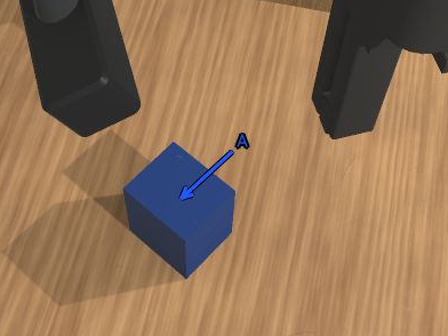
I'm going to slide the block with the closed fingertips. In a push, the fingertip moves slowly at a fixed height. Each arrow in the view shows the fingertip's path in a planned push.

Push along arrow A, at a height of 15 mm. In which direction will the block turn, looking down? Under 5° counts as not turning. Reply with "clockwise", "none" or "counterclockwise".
counterclockwise
